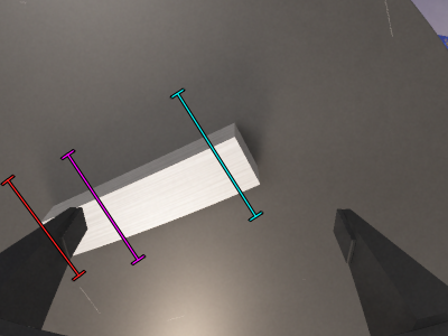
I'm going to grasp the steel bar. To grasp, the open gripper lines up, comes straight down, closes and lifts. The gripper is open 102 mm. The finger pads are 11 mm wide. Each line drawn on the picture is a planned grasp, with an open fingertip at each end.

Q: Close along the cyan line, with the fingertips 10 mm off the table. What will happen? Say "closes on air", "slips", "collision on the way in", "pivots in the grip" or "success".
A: pivots in the grip
